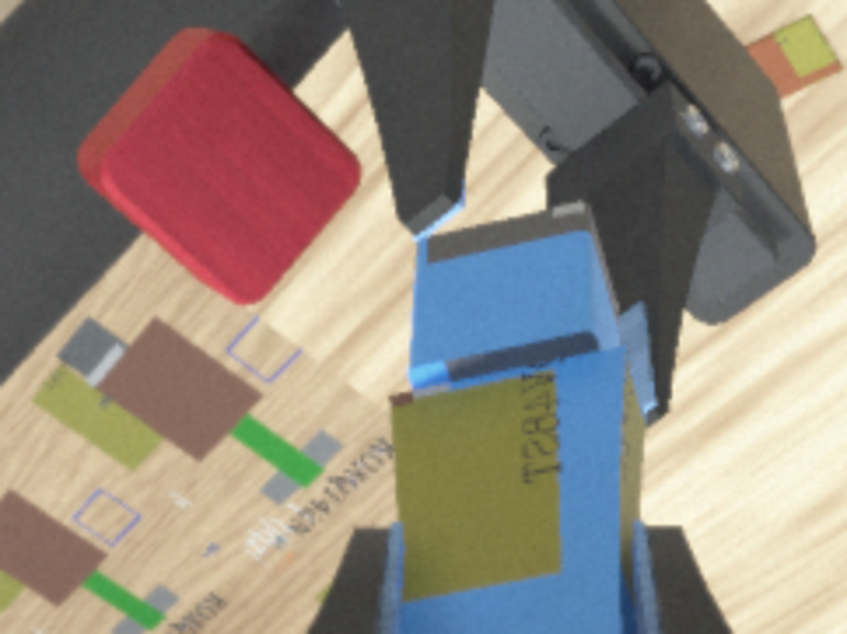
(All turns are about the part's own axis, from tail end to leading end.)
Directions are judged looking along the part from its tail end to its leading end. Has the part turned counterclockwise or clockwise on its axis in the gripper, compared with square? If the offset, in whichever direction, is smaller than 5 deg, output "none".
Counterclockwise
